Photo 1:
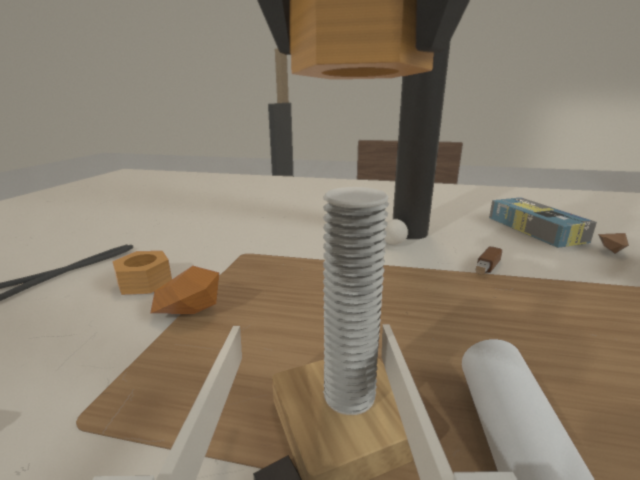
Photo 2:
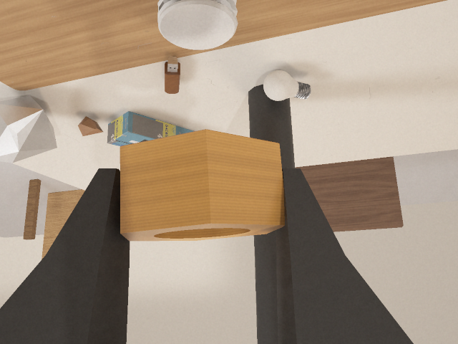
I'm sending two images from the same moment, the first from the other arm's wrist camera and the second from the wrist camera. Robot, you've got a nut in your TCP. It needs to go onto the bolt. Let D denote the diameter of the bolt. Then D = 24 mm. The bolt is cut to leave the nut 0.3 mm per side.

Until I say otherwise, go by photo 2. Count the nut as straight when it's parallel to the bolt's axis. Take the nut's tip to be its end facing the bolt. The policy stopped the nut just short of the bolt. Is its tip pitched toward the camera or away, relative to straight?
Its tip is pitched toward the camera.
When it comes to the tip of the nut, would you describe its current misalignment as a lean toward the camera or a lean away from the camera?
Toward
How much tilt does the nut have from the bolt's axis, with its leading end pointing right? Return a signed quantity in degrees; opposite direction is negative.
-2
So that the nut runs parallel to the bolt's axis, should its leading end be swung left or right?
right
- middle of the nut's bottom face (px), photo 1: (359, 72)
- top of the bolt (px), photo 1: (356, 194)
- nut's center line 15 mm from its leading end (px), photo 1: (361, 18)
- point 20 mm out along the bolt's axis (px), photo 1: (357, 136)
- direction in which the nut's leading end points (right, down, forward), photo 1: [0.01, 0.95, 0.32]
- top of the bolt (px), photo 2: (197, 28)
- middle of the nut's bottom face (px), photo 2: (198, 156)
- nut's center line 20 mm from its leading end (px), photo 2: (202, 232)
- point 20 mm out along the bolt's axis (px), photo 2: (198, 90)
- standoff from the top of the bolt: 40 mm
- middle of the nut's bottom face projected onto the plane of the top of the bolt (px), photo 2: (197, 28)
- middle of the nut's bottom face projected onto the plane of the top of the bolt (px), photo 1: (355, 194)
